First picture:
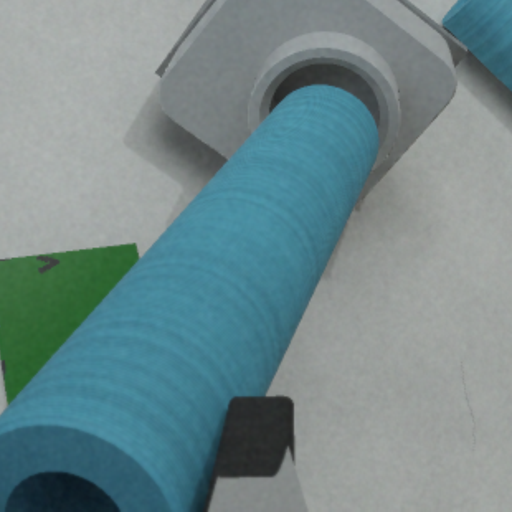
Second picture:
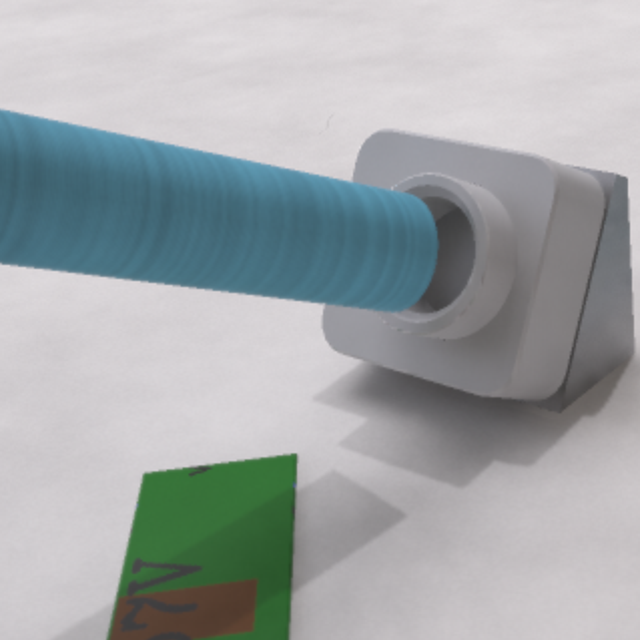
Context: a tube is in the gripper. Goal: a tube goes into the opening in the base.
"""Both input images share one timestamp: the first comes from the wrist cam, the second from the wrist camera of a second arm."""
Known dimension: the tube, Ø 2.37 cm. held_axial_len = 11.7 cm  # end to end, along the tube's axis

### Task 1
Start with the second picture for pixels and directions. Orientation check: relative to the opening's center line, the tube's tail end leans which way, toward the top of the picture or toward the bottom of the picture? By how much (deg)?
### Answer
Down, 3 degrees
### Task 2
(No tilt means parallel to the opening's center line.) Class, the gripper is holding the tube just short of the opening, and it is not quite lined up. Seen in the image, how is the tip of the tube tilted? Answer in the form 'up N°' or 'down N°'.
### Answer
up 3°
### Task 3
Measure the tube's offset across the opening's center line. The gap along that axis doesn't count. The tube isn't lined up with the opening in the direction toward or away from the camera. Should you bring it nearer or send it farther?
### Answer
Farther
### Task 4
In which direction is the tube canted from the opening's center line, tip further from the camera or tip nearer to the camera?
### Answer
Nearer
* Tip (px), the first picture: (322, 139)
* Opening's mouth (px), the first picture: (324, 119)
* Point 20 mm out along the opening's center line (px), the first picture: (320, 157)
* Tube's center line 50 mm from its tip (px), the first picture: (257, 237)
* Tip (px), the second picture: (397, 252)
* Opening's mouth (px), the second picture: (421, 253)
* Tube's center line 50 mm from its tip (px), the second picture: (177, 216)
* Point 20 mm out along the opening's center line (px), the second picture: (358, 239)
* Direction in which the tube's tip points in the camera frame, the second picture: [0.69, 0.05, 0.72]
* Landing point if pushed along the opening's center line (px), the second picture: (423, 258)
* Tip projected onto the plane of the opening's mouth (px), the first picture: (324, 124)
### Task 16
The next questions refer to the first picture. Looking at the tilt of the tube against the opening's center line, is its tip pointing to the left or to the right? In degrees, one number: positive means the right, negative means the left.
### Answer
+10
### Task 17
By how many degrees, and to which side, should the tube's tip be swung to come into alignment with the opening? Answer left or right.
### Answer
10 degrees, left
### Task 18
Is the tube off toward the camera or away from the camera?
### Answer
away from the camera
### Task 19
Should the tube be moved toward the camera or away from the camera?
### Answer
toward the camera
